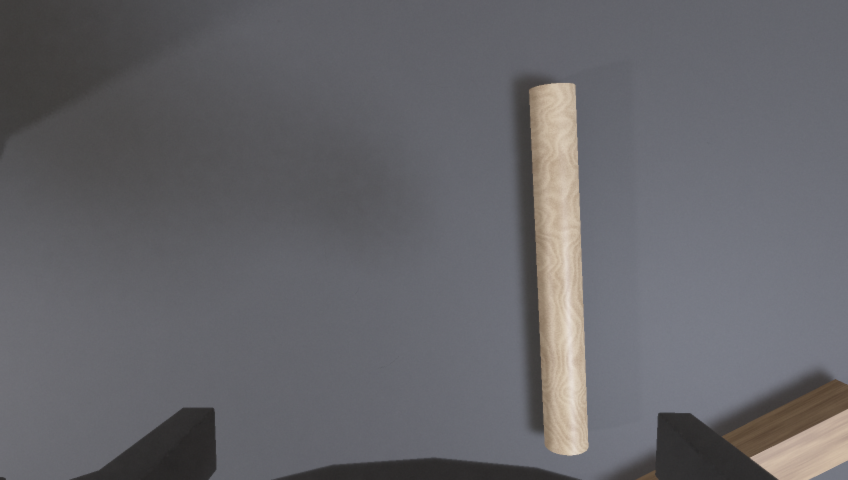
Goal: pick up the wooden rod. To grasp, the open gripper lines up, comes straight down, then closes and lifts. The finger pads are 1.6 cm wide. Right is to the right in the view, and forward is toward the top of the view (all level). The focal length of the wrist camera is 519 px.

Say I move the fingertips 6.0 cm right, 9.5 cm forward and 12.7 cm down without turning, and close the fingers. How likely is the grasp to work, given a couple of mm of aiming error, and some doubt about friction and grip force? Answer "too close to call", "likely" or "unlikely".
likely
